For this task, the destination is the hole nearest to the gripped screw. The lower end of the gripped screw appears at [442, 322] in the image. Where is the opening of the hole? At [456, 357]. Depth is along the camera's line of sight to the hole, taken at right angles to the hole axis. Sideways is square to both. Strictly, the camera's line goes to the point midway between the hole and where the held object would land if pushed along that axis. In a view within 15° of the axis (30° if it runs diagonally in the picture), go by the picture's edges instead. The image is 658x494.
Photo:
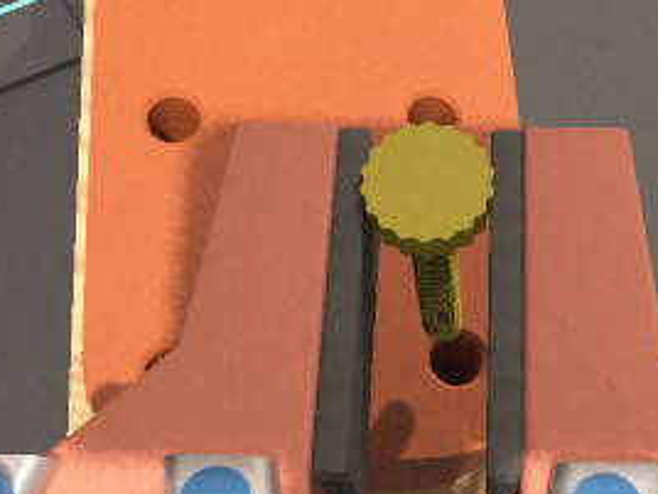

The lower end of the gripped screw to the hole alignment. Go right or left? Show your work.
Lower end at [442, 322], hole at [456, 357]
Gap along the axis ≈ 6.7 mm
Pushed straight in, it lands at [432, 341]
Its miss has a component of 28.7 px left
Scale that way ≈ 9.65 px/mm
Offset = 28.7 / 9.65 = 3.0 mm
Final answer: right

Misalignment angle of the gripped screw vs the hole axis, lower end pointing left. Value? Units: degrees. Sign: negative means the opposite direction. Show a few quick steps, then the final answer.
Lower end at [442, 322]
30 mm back along its center line: [427, 185]
If it were straight, that would be at [502, 197]
The difference has a component of 71.4 px left
At about 13.87 px/mm, that's 71.4 / 13.87 = 5.1 mm
Its rear end leans asin(5.1 / 30) = 10° that way, so its lower end points right
Final answer: -10

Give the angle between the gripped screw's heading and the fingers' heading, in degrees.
90°

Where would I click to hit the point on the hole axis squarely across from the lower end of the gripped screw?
[467, 339]

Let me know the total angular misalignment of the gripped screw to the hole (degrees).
10°
